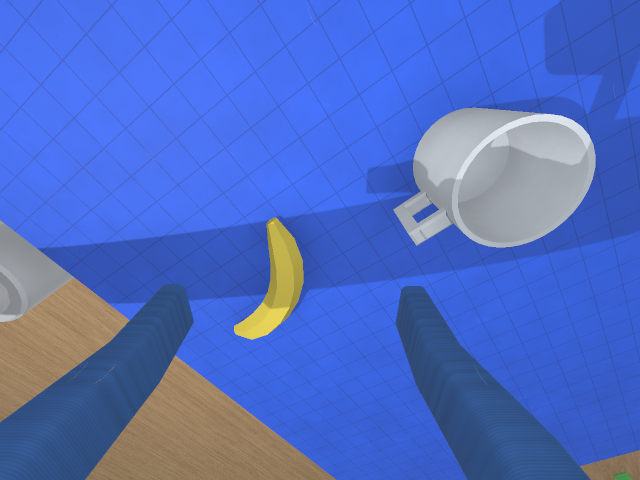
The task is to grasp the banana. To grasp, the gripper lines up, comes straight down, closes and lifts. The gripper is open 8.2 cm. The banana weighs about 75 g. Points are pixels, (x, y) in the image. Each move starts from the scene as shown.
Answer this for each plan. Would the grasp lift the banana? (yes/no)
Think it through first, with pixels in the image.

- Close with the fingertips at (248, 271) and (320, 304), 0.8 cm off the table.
Way in: clear.
The fingers overlap it by 2.0 cm from their tips.
Width at the pads: 3.5 cm
Once gripped, the pads press on it about 5° from head-on.
Weight: about 75 g
Center of mass: (275, 293), 0.8 cm horizontally from the middle of where it's gripped
The pads can hold that.
Answer: yes

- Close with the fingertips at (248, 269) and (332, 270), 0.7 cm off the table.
Way in: clear.
The fingers overlap it by 2.0 cm from their tips.
Width at the pads: 3.2 cm
Once gripped, the pads press on it head-on.
Weight: about 75 g
Center of mass: (275, 293), 2.5 cm horizontally from the middle of where it's gripped
The pads can hold that.
Answer: yes

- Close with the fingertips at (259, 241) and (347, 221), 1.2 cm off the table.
Way in: clear.
The fingers overlap it by 1.1 cm from their tips.
They meet a corner or a slope.
That's too steep for friction to hold.
Answer: no
